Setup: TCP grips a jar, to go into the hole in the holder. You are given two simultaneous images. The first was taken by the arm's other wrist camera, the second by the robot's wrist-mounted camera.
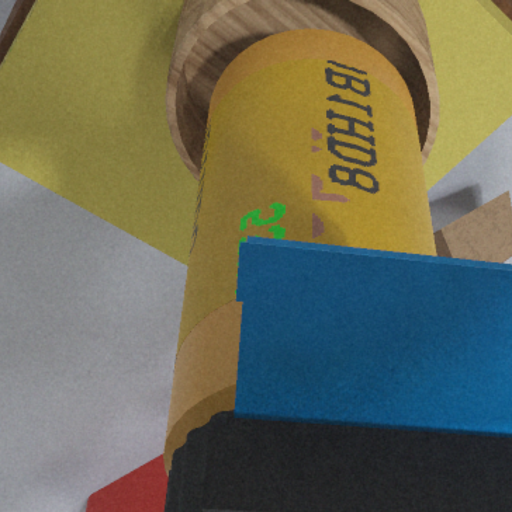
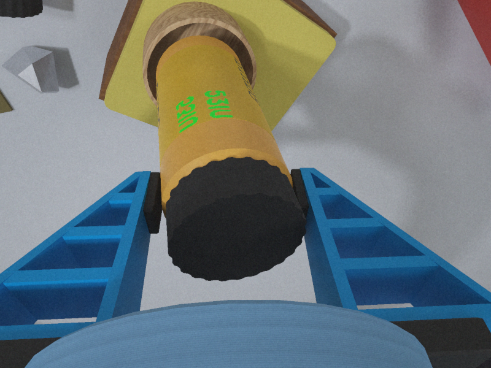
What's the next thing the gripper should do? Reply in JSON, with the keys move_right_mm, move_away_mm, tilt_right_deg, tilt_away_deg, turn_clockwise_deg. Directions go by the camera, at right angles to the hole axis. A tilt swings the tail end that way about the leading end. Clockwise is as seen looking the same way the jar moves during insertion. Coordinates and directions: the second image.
{"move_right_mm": 0.7, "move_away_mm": 1.5, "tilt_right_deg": 0, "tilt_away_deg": 0, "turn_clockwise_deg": 0}
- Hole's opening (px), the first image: [304, 121]
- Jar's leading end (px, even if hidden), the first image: [312, 124]
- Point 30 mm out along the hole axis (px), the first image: [304, 233]
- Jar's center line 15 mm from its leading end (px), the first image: [313, 177]
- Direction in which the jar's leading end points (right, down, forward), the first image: [-0.04, -0.79, 0.61]
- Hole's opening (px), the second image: [201, 77]
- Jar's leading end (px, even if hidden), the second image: [199, 76]
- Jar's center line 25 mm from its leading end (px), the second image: [207, 108]
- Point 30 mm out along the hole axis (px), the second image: [211, 116]
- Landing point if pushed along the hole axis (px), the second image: [199, 74]
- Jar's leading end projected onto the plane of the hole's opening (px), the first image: [312, 118]
